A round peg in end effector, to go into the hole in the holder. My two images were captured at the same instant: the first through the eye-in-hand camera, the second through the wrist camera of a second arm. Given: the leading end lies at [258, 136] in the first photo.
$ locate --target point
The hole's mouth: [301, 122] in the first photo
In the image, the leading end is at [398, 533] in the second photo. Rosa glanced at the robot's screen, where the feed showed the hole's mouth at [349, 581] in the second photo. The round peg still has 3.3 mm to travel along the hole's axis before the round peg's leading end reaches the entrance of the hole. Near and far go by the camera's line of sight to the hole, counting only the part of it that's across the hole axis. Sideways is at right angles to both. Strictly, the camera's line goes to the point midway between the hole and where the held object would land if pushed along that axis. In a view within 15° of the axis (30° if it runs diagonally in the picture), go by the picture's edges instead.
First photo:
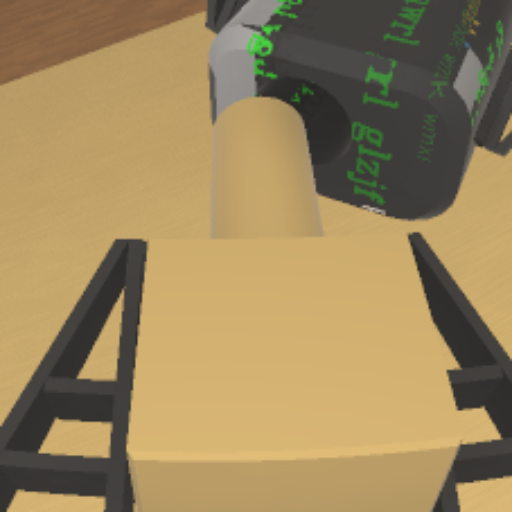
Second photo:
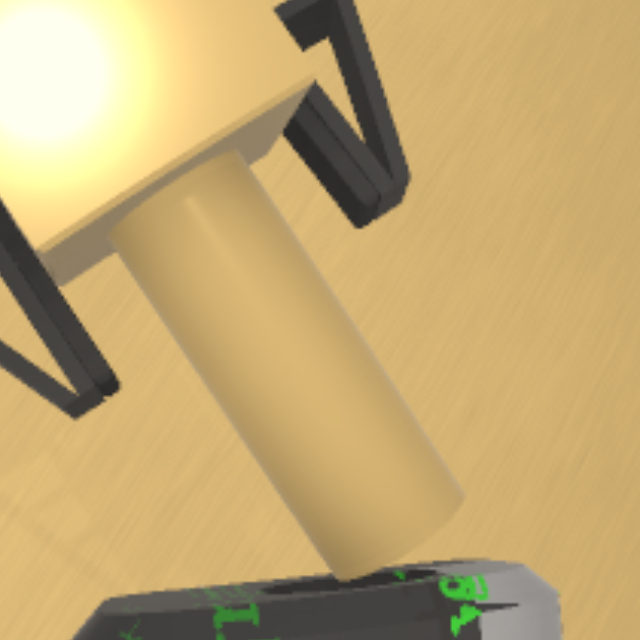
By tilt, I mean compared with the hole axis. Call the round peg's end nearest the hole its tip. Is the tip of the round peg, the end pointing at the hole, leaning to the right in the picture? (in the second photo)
Yes
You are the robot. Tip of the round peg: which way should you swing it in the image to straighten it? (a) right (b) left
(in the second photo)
b
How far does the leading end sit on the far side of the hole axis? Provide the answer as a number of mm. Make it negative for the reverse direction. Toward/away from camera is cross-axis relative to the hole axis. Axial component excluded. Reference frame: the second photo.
+2.6
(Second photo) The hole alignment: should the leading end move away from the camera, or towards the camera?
towards
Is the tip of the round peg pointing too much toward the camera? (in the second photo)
No
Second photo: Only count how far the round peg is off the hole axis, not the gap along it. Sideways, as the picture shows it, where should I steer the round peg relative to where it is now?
Further left
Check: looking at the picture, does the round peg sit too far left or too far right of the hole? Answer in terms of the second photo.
Too far right
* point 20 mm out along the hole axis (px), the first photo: [231, 222]
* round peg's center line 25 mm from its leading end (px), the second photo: [228, 278]
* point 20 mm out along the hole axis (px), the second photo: [323, 334]
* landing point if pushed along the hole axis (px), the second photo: [402, 573]
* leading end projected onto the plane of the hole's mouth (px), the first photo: [269, 121]
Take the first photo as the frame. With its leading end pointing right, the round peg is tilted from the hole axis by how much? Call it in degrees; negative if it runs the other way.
-23
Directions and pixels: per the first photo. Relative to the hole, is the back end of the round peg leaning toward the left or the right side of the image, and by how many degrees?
Toward the right side, 23 degrees
